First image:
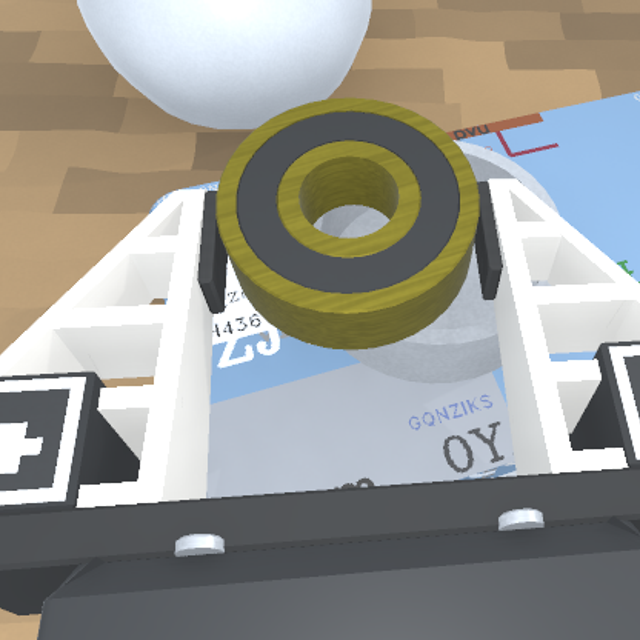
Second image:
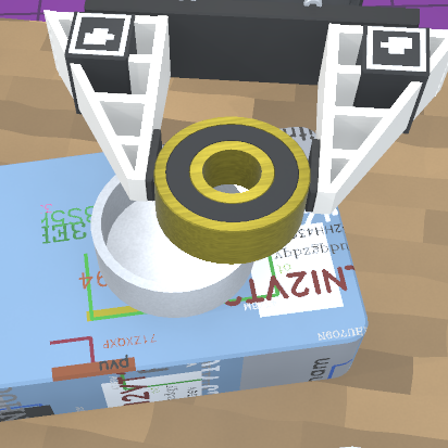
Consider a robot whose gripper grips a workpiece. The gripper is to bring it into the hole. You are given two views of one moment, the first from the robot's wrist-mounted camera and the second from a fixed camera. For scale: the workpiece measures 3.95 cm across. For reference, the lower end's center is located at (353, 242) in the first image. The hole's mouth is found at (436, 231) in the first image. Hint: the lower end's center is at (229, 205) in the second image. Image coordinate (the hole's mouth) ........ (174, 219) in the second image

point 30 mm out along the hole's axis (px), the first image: (448, 93)
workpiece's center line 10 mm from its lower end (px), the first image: (350, 206)
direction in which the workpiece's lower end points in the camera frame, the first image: [-0.05, 0.43, 0.90]
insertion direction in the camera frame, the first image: [-0.05, 0.51, 0.86]
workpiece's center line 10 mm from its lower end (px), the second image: (231, 178)
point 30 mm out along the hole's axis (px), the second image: (170, 142)
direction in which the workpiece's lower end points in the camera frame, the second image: [0.03, 0.47, 0.88]
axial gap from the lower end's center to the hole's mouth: 3.0 mm
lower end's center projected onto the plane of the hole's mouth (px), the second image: (228, 212)
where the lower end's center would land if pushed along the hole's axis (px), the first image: (354, 253)
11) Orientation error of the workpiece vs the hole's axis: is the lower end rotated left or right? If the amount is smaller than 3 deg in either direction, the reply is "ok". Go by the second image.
ok
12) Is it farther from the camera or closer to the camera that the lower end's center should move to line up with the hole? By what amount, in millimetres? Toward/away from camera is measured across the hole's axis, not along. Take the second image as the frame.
closer, 2.4 mm
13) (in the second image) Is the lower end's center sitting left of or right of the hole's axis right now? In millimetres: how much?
right, 14.7 mm
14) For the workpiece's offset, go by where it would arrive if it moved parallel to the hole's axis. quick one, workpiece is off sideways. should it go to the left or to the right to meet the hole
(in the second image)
to the left
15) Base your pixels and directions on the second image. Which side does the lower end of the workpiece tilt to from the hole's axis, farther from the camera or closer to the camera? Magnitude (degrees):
closer, 5 deg
